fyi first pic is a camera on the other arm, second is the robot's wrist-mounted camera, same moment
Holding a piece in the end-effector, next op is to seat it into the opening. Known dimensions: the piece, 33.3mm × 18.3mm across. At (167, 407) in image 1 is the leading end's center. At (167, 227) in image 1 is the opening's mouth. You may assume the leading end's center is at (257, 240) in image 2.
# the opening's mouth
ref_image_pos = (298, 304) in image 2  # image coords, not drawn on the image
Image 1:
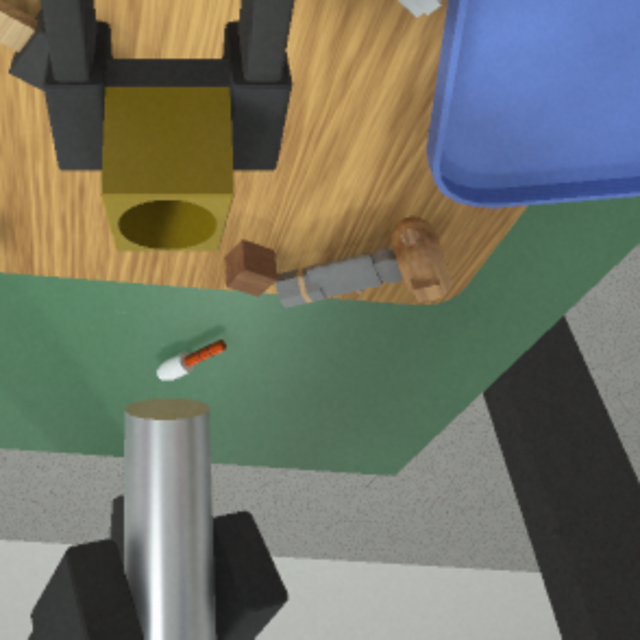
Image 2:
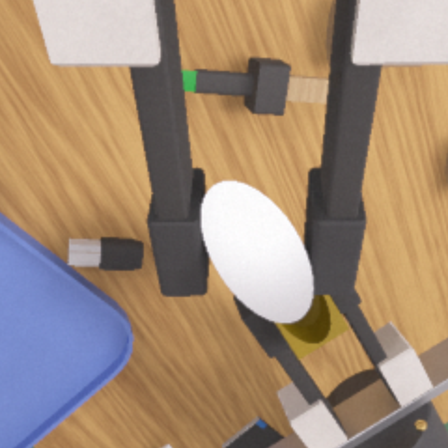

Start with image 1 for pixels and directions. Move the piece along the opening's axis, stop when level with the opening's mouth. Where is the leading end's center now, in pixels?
(167, 268)

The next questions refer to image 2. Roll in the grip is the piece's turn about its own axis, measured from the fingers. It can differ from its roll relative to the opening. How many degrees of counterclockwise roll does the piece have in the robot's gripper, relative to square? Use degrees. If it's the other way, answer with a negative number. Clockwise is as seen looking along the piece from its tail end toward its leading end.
32

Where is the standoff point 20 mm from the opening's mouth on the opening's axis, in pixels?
(309, 322)

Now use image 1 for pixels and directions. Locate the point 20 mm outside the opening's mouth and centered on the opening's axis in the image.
(167, 338)

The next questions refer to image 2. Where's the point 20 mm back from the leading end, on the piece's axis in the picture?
(257, 244)

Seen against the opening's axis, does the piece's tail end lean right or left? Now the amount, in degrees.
left, 5°

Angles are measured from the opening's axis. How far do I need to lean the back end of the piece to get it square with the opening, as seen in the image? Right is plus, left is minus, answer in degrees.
5°

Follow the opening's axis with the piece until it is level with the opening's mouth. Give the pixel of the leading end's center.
(249, 224)

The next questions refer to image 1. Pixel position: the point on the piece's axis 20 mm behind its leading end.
(168, 512)

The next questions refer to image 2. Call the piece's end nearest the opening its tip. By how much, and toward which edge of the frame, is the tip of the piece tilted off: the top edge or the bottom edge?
7° toward the bottom edge

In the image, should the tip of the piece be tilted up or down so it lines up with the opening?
up

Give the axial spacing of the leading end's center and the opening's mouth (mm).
30.1 mm

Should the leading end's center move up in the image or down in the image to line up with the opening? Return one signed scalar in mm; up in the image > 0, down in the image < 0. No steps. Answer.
-29.3

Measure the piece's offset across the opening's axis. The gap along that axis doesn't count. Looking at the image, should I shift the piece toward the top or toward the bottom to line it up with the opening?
Shift it toward the bottom of the image.
